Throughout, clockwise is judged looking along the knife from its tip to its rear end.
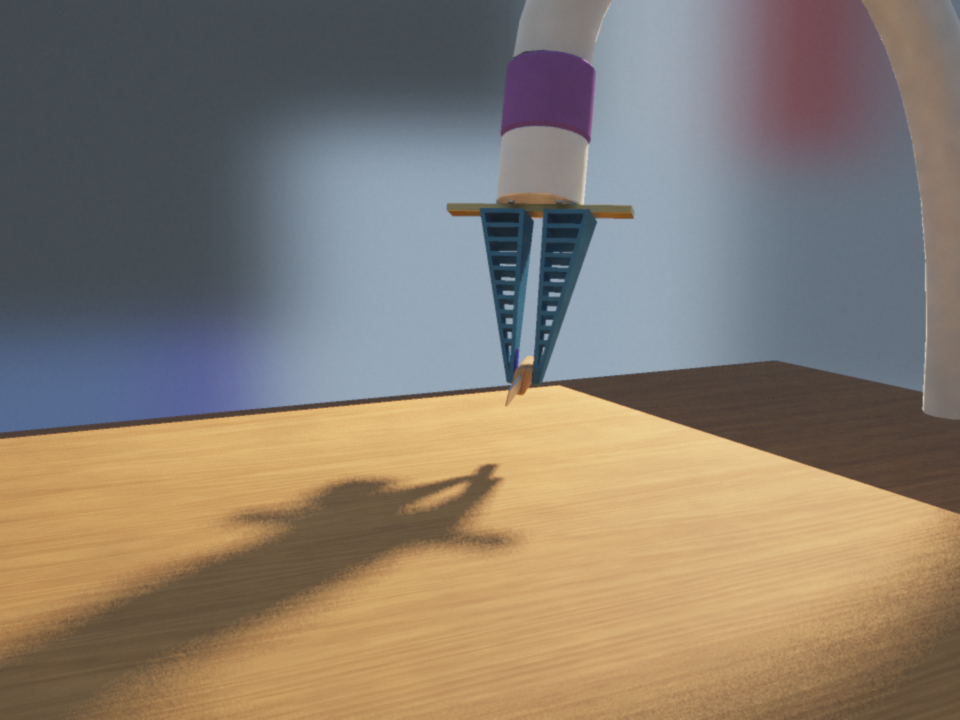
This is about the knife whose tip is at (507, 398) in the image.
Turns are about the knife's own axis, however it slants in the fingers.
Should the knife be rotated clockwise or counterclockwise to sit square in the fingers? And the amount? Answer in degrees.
Counterclockwise, 12.2 deg
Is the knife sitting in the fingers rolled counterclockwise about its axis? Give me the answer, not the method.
No
